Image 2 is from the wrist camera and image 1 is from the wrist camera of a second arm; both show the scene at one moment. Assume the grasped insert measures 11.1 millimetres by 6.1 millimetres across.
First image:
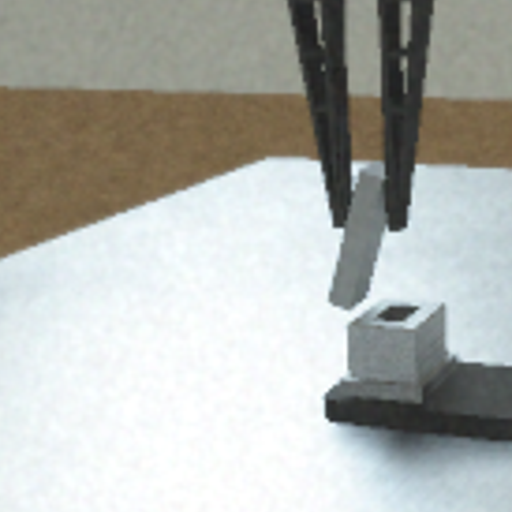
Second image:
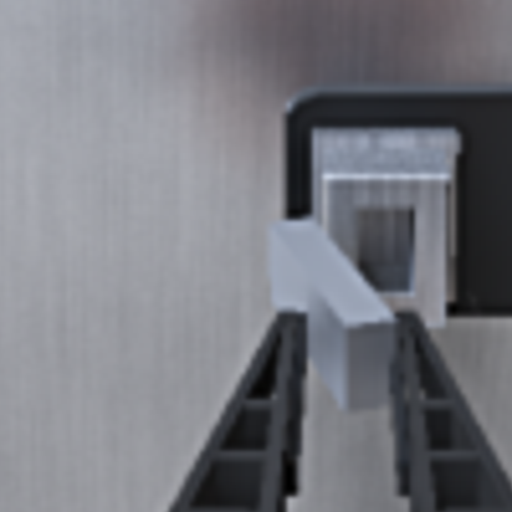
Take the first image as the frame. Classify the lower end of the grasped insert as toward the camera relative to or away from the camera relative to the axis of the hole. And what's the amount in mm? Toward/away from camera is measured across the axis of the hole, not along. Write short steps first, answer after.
The first image: tip at (347, 300), hole at (397, 312)
The second image: tip at (291, 258), hole at (386, 252)
Let g be the gap along the axis, d the offset away from the first image's camera, and s the offset to the right in the first image
s ≈ -11.9 mm
In the first image it looks 3.4 mm out along the axis: 0.96 g + 0.29 d + 0.01 s = 3.4
In the second image it looks -0.1 mm out along the axis: 0.36 g - 0.89 d - 0.29 s = -0.1
Solving: g = 2.2 mm, d = 4.9 mm
Final answer: away, 4.9 mm
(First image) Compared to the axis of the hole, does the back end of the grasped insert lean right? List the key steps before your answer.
Tip at (347, 300)
30 mm back along its center line: (376, 185)
If it were straight, that would be at (341, 177)
The difference has a component of 34.7 px right
At about 4.3 px/mm, that's 34.7 / 4.3 = 8.1 mm
Its back end leans asin(8.1 / 30) = 16° that way, so its tip points left
Final answer: yes
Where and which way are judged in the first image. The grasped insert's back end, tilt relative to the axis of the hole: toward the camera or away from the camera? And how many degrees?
toward, 8 degrees
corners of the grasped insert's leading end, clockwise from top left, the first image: (326, 302), (344, 289), (367, 298), (349, 311)
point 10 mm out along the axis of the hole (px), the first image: (395, 272)
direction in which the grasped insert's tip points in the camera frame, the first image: [-0.23, 0.88, 0.42]
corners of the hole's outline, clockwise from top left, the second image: (358, 208), (414, 208), (413, 295), (357, 295)
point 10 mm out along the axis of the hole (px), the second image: (388, 279)
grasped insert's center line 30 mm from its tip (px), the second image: (359, 351)
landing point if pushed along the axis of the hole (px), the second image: (292, 252)
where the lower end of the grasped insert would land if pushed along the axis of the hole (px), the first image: (347, 309)
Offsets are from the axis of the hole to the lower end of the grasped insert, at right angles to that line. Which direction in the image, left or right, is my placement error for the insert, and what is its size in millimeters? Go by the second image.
Left, 12.8 mm
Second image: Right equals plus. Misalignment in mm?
-12.8 mm
